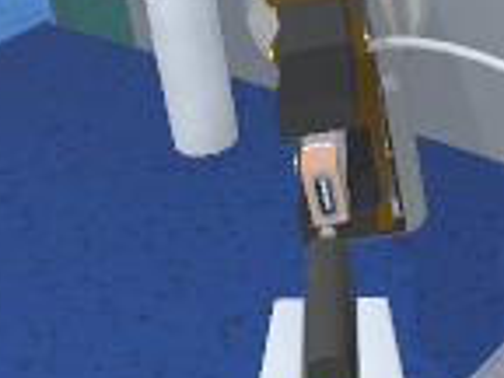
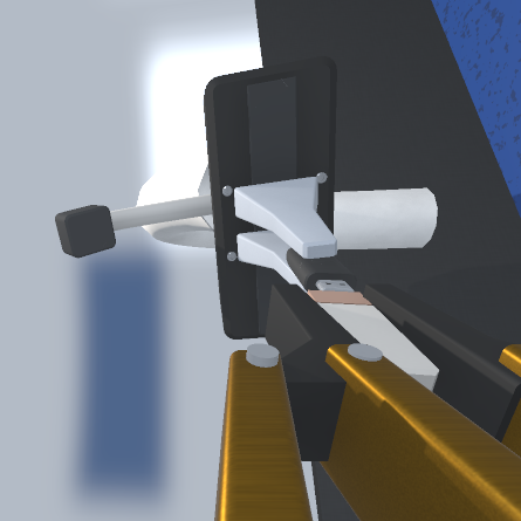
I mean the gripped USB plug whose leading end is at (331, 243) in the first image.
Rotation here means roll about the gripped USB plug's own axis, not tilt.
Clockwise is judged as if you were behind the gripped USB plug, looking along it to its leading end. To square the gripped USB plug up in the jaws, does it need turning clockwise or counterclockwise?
Clockwise
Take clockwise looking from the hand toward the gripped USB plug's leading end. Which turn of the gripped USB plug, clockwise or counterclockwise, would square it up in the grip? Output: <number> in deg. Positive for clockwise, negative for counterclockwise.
9
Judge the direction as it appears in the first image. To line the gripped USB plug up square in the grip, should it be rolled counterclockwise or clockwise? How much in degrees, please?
Clockwise, 9 degrees
